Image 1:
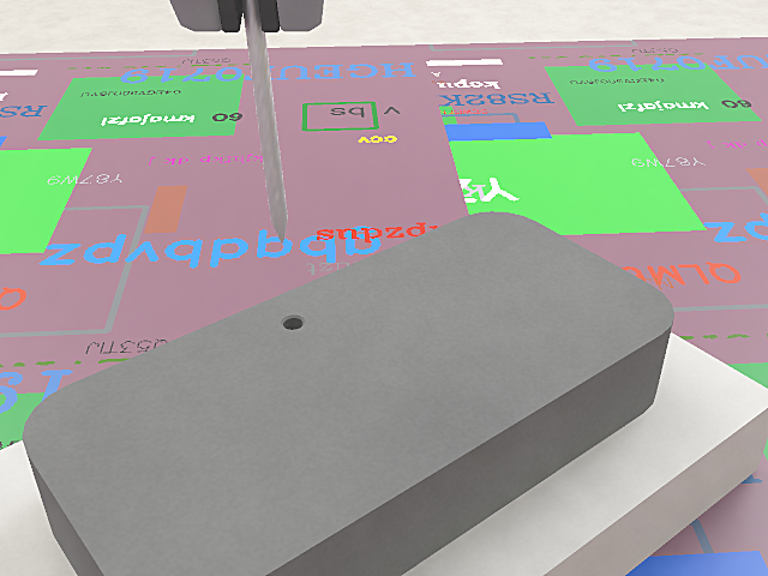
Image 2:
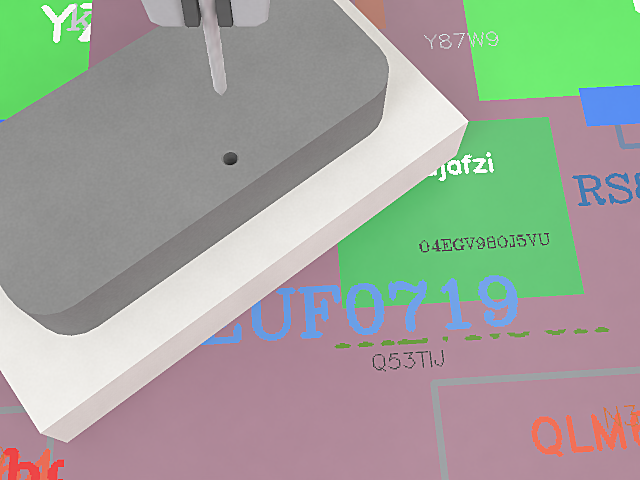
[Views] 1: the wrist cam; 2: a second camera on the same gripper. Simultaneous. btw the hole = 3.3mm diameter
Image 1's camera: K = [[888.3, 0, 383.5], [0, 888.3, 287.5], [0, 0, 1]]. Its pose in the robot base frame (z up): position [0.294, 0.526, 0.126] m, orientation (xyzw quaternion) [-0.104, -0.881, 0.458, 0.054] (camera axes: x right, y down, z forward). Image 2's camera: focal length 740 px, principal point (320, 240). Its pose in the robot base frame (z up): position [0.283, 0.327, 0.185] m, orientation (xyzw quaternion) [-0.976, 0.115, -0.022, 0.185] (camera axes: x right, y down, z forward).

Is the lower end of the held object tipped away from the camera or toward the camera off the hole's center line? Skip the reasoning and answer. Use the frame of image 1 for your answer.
Toward
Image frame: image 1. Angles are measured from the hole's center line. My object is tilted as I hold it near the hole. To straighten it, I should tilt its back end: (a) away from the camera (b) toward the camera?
b
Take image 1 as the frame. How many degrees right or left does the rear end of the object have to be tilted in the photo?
3° right.
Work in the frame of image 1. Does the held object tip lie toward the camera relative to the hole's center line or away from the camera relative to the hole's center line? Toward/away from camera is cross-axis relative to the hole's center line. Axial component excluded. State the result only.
Toward
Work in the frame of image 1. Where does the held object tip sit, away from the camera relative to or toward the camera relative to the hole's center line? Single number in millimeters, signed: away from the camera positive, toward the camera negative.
-5
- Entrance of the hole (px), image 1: (293, 322)
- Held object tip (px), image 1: (282, 242)
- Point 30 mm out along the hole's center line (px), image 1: (281, 160)
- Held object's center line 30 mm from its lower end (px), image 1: (256, 39)
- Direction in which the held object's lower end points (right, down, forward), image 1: [0.07, 0.90, 0.43]
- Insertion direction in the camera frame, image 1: [0.00, 0.82, 0.57]
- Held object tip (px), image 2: (221, 94)
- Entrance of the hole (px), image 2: (230, 157)
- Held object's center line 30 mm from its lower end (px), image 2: (210, 22)
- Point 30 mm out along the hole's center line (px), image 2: (212, 83)
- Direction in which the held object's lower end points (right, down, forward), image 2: [-0.07, 0.21, 0.98]
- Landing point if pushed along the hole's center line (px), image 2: (231, 139)
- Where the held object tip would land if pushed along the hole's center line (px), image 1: (289, 339)
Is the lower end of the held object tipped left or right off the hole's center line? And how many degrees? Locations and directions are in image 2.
Left, 1°
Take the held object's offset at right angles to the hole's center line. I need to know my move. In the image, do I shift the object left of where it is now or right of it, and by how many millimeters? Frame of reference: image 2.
Left of it, 1 mm
